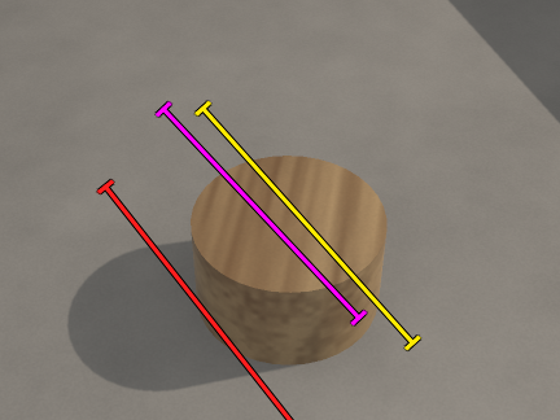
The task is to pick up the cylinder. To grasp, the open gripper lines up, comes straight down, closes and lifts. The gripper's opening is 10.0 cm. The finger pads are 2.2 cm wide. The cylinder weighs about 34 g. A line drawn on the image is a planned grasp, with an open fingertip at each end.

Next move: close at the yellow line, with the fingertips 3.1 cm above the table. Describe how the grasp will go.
The fingers miss it, and close on air.
